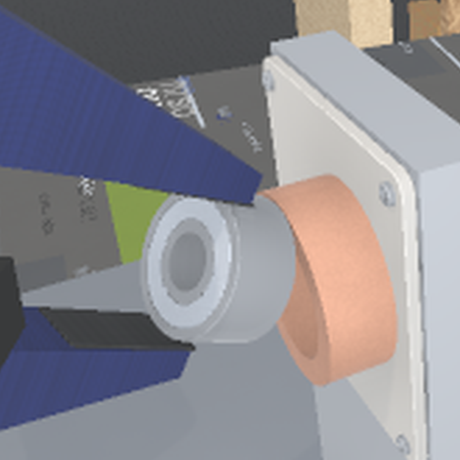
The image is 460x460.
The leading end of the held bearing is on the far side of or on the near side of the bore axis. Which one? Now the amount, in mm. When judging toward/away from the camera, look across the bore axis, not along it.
Can't tell exactly from this view: probably between 12 mm to the near side and 0 mm. A closer look or another angle would help.
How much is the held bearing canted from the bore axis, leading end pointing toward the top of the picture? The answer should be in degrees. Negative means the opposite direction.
-18
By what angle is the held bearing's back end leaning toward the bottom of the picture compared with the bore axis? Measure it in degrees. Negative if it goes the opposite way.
-18
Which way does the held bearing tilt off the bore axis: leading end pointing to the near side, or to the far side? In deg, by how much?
30 deg to the far side
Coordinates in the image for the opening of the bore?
[288, 289]
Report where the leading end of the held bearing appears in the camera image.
[244, 268]
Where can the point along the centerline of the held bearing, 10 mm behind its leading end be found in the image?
[208, 264]
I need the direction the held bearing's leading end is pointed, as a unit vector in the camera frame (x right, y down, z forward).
[0.60, 0.10, 0.80]
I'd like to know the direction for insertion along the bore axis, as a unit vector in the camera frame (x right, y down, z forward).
[0.86, -0.29, 0.42]
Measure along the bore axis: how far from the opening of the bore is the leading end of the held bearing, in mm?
10 mm
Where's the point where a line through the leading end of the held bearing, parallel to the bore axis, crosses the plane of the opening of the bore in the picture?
[284, 255]
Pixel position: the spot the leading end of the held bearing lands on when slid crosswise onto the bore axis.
[249, 302]
